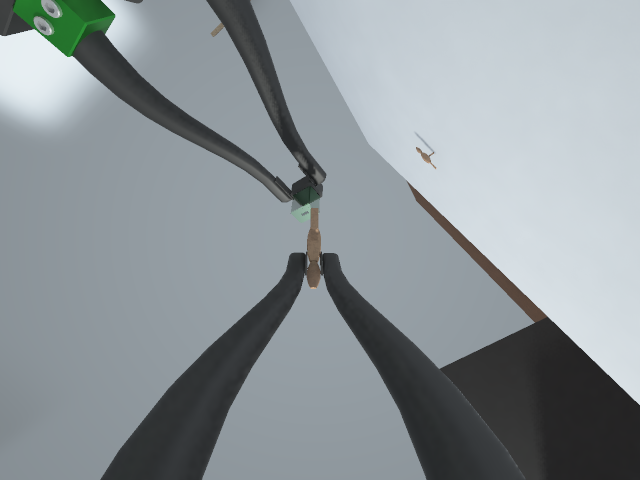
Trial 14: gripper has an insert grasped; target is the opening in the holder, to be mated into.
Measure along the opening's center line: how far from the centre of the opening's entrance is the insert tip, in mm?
0.2 mm
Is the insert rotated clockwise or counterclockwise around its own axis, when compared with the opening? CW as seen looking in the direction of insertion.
clockwise
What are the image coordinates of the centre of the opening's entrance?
x=304, y=213
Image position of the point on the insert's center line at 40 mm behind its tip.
x=313, y=280
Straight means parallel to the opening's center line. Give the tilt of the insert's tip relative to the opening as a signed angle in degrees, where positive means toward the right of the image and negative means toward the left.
-2°
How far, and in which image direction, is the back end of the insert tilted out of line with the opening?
2° to the right
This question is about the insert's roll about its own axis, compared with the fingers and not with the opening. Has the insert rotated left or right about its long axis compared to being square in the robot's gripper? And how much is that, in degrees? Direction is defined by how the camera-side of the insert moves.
Can't tell exactly from this view: somewhere between 33° left and 10° right. I'd look again from closer, or from another side.
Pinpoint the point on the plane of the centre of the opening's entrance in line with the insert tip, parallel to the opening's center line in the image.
x=314, y=208
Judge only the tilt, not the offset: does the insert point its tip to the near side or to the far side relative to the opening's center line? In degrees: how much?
near side, 6°
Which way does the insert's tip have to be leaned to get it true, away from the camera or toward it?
Away
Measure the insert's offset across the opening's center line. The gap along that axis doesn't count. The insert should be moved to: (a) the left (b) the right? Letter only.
a
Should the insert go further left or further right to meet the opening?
left
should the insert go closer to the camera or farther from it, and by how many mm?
farther from the camera, 4.2 mm
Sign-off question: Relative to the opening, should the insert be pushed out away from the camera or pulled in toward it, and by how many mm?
Out away from the camera, 4.2 mm
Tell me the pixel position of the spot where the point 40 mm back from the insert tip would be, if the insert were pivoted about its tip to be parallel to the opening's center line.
x=310, y=275
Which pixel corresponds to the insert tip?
x=314, y=208
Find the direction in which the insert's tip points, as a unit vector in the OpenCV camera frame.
[0.01, -0.82, 0.58]
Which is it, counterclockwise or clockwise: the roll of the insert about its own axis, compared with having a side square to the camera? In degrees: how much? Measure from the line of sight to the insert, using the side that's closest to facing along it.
Unclear from this view: probably between 25° clockwise and 17° counterclockwise. I'd look again from closer, or from another side.
